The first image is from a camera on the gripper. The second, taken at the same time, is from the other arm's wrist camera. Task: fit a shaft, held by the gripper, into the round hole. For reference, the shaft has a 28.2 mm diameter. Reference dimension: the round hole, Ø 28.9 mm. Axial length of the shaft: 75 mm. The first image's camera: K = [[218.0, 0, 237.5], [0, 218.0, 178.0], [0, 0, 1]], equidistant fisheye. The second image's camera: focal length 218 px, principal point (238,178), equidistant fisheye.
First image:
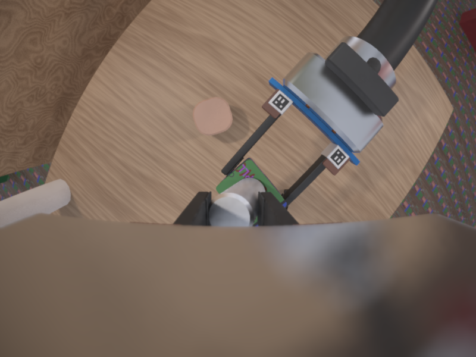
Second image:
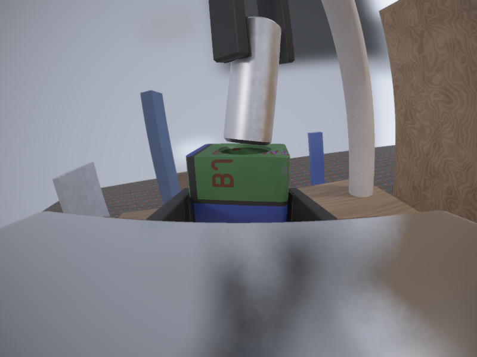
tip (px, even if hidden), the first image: (249,193)
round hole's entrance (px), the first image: (250,194)
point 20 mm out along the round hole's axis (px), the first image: (250,199)
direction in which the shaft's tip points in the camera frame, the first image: [0.21, -0.12, 0.97]
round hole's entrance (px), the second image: (244,149)
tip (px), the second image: (247,142)
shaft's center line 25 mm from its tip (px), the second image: (251,100)
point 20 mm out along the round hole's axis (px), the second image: (243,115)
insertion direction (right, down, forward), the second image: [0.02, 0.95, 0.31]
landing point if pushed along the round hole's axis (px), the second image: (247,149)
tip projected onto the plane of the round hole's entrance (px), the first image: (249,192)
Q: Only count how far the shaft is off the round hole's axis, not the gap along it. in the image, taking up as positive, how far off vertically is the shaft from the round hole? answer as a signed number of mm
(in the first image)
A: +2.1 mm
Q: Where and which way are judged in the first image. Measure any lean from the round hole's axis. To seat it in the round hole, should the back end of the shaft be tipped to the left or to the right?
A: right
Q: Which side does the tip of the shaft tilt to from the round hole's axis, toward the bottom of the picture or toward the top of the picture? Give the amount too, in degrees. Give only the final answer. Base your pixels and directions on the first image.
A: 0°
